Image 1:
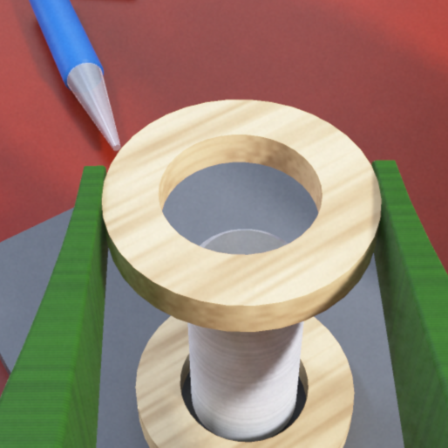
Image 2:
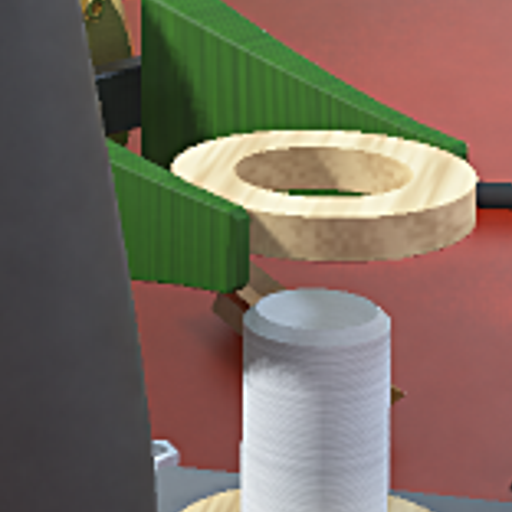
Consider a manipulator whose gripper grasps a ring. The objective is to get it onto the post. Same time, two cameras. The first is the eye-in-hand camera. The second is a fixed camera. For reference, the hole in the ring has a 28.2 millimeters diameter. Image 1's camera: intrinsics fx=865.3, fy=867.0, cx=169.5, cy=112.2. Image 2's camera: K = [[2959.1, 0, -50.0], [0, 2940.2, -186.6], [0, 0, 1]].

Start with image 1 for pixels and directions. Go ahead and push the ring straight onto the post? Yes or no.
Yes. It's lined up and straight, so push it straight on.
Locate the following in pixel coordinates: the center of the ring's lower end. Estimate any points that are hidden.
[239, 218]
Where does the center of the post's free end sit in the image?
[246, 269]
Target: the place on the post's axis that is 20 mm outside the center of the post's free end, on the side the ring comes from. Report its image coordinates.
[248, 197]
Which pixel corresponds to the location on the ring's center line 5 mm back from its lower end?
[239, 199]
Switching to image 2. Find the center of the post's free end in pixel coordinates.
[317, 308]
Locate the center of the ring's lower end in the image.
[322, 215]
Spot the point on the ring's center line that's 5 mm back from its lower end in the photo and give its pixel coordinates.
[323, 184]
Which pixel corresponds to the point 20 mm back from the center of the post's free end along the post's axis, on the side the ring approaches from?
[319, 188]
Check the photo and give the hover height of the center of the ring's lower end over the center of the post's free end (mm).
15.1 mm
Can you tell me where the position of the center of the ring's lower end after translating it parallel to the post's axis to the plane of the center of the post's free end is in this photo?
[321, 306]
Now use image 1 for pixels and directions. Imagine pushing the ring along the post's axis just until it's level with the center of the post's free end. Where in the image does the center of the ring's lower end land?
[238, 271]
